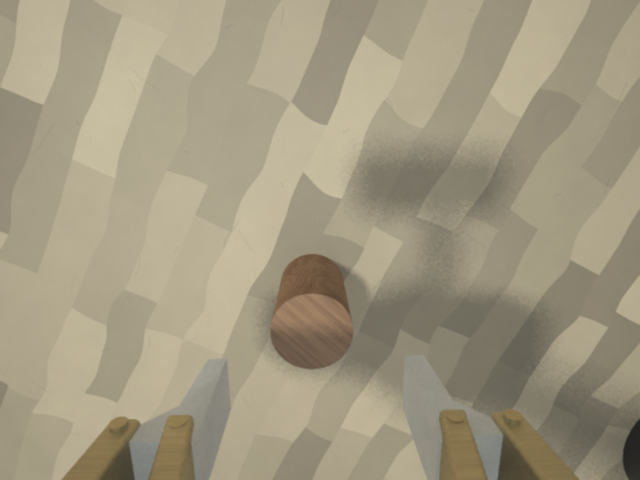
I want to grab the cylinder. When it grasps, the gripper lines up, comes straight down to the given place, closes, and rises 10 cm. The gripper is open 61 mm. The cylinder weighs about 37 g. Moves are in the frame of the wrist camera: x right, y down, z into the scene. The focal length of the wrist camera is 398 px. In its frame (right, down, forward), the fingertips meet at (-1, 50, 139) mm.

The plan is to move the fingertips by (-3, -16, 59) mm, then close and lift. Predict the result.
It's held firmly, and lifts cleanly.

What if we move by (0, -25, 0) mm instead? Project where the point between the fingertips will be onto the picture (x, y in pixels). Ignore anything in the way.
(316, 310)

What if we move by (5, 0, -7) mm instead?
(332, 390)
